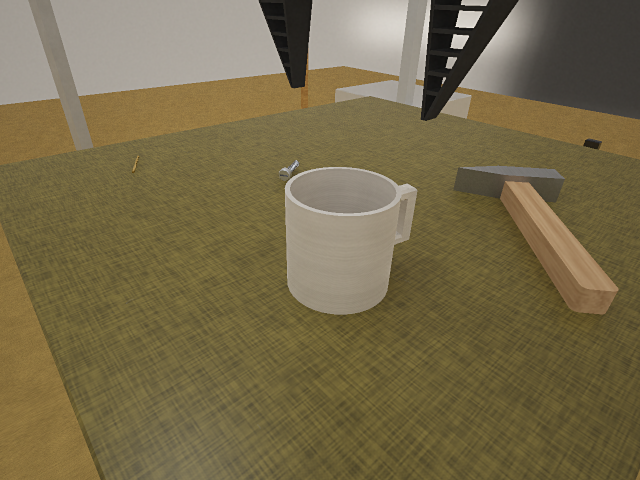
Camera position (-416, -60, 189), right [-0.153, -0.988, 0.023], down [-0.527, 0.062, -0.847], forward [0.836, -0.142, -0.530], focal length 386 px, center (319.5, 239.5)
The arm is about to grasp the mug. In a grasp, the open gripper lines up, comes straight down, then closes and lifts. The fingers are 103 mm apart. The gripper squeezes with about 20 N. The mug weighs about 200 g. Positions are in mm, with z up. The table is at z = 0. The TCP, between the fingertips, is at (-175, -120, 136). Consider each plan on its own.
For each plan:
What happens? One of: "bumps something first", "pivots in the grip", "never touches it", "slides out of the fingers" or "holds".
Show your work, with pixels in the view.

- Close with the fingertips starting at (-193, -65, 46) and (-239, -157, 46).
Open fingertips: (272, 244) and (426, 275)
Their height above the table: 46 mm
Way in: clear.
The fingers overlap it by 33 mm from their tips.
They meet a corner or a slope.
That's too steep for friction to hold.
Answer: slides out of the fingers

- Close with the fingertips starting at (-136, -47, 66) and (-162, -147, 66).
Open fingertips: (244, 185) and (378, 193)
Their height above the table: 66 mm
Way in: a finger hits the mug at (383, 179).
Answer: bumps something first
